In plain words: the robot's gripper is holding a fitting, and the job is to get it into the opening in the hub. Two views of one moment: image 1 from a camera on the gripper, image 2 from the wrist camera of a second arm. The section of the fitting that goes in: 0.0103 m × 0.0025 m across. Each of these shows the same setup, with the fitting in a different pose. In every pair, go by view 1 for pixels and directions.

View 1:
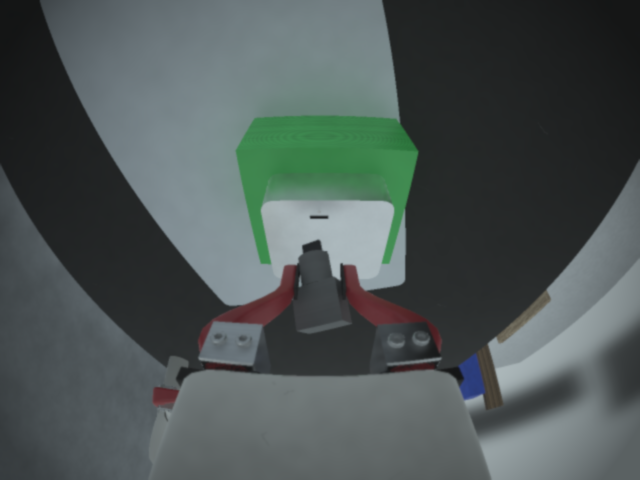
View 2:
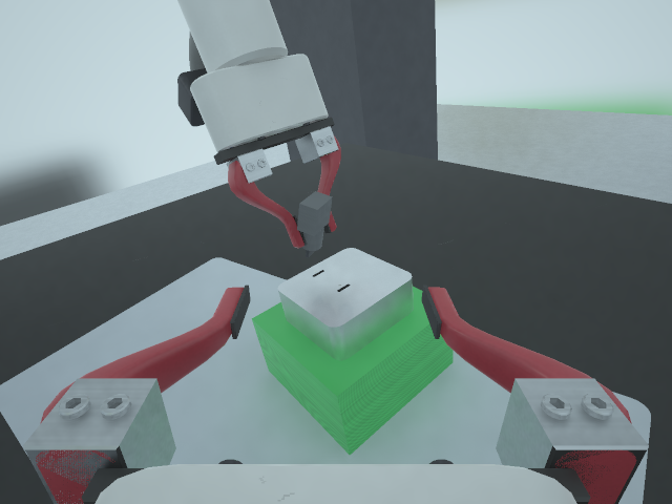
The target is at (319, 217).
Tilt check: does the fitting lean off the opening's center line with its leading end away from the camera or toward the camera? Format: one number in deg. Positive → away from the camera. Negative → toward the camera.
-15
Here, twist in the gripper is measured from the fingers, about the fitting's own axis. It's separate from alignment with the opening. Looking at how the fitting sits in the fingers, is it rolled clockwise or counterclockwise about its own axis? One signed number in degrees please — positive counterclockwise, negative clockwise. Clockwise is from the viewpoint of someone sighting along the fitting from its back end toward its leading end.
24
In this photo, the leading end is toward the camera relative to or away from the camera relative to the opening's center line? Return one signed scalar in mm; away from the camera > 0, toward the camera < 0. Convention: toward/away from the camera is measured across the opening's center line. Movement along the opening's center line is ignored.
0.8
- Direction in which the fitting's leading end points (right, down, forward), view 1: [-0.15, -0.86, 0.48]

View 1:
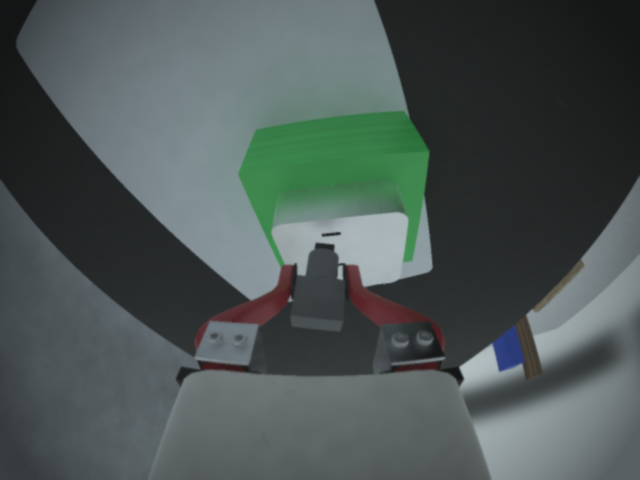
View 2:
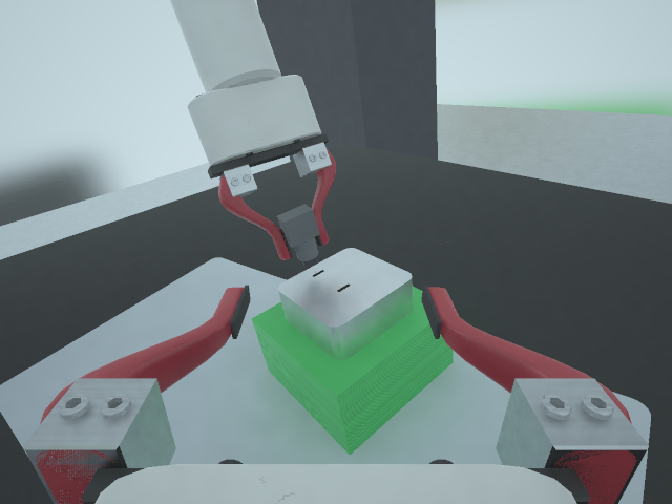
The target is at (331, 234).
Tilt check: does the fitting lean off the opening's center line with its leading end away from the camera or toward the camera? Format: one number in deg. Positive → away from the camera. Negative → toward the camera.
-1
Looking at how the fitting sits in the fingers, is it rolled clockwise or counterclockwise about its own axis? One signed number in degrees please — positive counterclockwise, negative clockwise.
-3
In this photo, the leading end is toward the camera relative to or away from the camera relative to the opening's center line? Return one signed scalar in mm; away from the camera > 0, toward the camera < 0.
-2.0
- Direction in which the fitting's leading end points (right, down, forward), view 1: [0.09, -0.77, 0.63]

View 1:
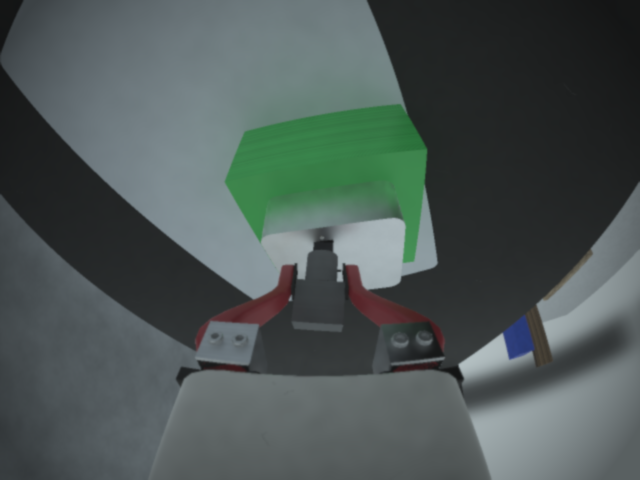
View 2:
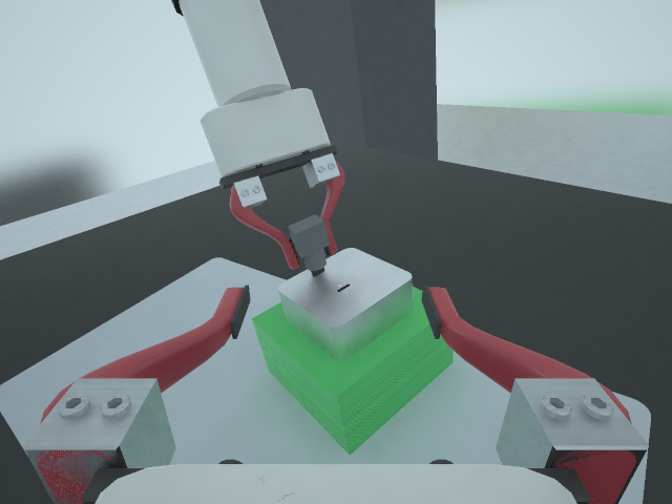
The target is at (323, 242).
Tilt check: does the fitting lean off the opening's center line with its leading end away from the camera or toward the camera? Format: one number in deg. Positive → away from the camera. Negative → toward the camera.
-5
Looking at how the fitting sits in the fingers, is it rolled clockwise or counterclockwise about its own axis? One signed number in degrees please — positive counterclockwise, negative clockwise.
0
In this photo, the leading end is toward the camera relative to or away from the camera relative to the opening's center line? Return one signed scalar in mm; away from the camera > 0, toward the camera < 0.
0.1
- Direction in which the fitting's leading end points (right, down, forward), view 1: [0.07, -0.84, 0.54]

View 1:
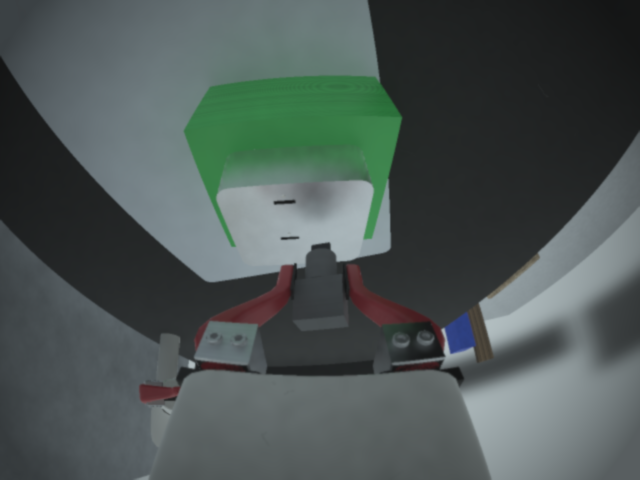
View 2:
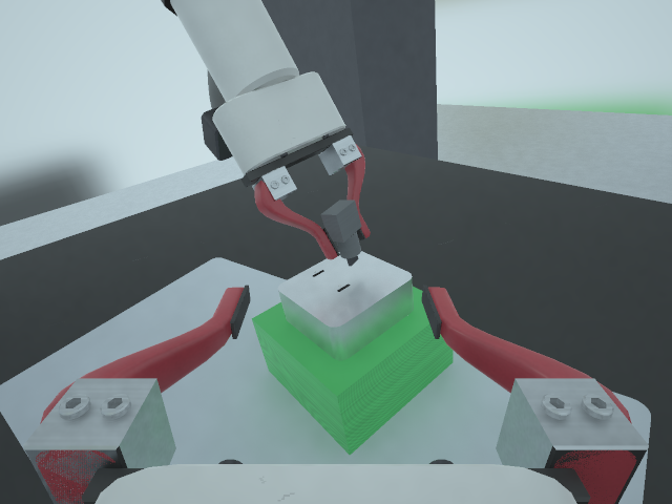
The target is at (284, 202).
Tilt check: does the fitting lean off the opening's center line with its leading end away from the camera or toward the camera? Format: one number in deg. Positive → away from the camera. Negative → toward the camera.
5
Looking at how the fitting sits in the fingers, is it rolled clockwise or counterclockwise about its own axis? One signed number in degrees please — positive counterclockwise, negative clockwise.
14
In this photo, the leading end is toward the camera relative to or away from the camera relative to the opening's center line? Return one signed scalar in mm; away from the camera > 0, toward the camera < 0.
22.8
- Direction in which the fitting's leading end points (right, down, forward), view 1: [0.00, -0.77, 0.64]

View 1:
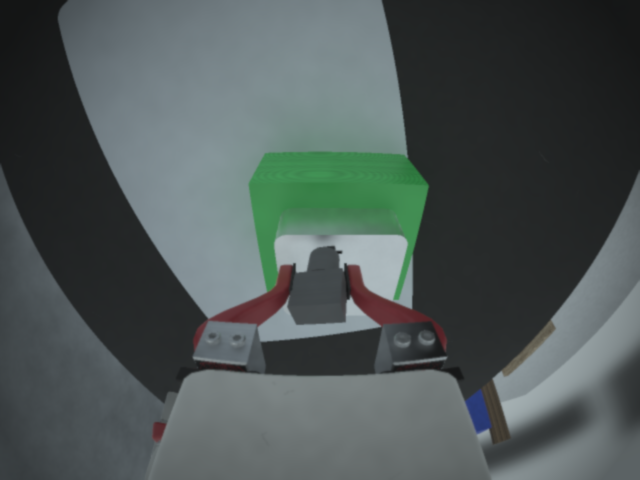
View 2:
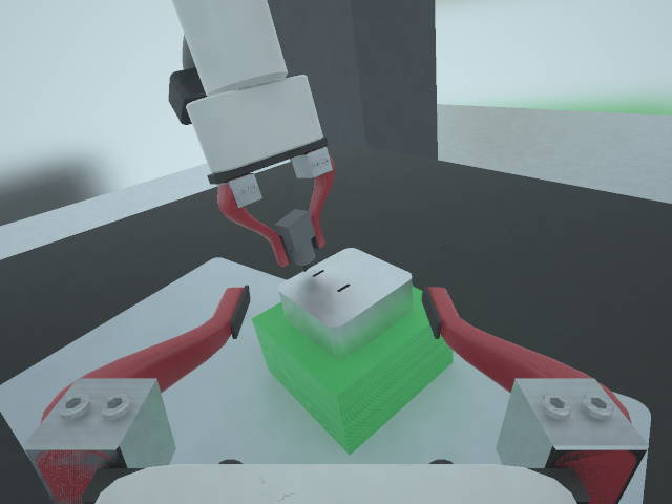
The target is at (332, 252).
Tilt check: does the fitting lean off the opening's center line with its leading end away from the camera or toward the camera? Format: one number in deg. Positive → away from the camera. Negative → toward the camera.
0
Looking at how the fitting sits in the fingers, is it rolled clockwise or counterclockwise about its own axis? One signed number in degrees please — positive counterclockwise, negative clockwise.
13
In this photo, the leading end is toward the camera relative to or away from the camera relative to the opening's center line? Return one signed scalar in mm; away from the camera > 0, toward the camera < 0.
-6.7
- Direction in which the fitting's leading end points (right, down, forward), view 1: [0.10, -0.61, 0.79]

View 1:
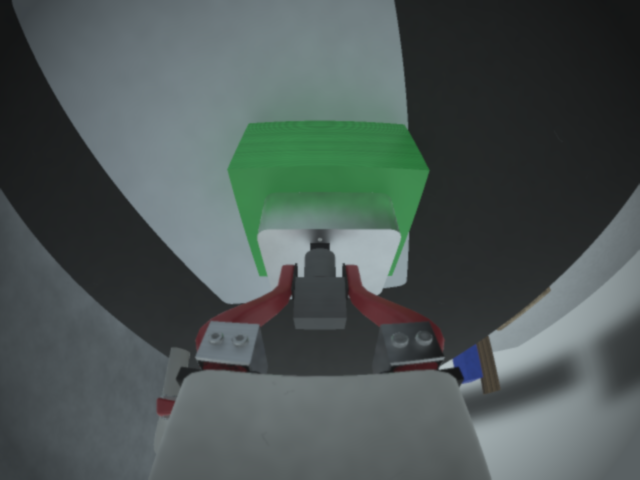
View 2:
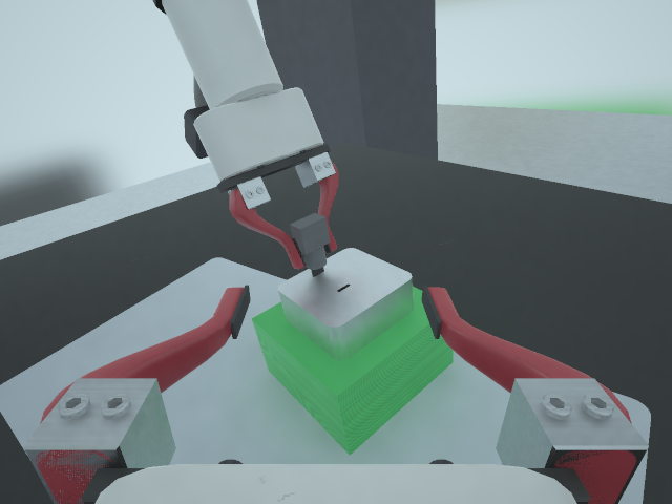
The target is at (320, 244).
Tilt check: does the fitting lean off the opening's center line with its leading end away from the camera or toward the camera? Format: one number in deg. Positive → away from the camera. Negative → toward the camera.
0
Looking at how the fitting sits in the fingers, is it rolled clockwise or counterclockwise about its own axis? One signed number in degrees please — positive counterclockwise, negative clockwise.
0
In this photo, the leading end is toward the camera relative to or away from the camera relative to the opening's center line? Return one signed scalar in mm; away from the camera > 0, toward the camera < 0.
0.0
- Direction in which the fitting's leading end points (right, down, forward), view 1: [0.00, -0.77, 0.64]
